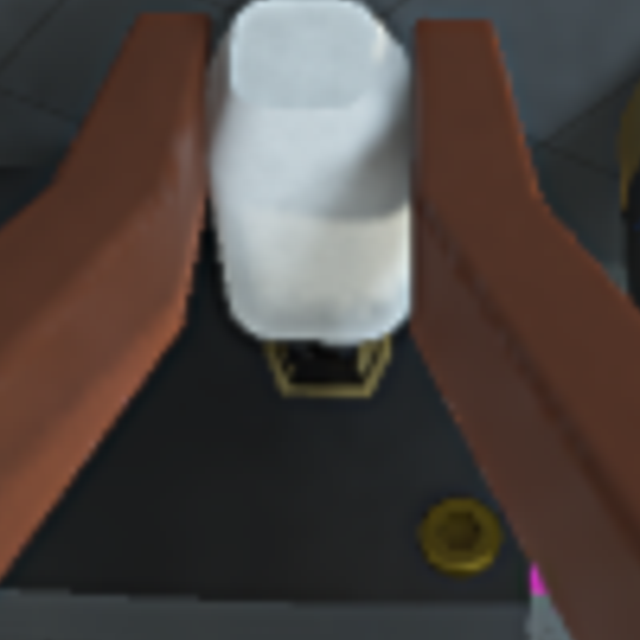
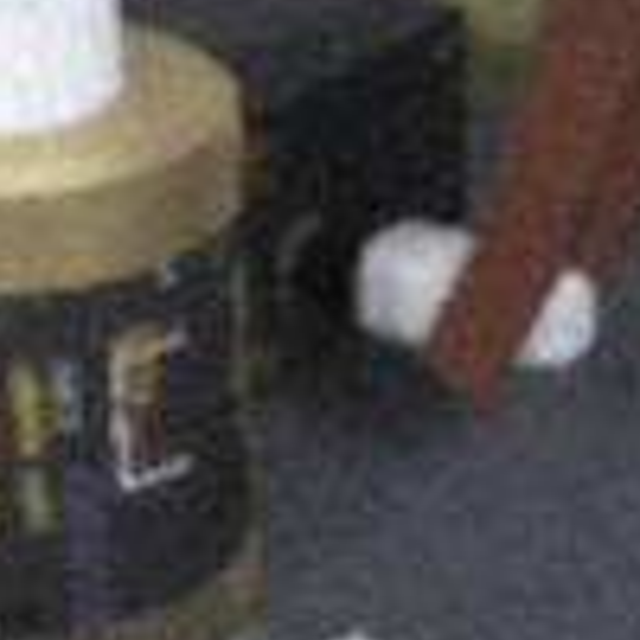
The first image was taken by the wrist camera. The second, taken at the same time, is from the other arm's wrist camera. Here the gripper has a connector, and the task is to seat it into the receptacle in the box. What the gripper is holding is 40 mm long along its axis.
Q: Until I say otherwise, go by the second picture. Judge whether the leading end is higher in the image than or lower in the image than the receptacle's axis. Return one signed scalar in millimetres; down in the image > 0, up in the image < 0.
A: -0.2
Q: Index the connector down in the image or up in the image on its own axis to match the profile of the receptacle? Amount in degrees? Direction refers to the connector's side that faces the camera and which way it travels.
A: 0 degrees
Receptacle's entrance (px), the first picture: (328, 344)
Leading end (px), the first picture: (327, 340)
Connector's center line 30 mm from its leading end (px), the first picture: (310, 137)
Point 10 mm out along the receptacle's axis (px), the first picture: (324, 285)
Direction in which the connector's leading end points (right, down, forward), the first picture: [-0.02, 0.65, 0.76]
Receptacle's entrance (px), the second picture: (303, 256)
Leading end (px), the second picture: (309, 257)
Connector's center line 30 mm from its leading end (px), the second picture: (506, 307)
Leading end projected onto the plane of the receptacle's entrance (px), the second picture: (303, 255)
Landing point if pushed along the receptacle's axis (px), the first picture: (327, 346)
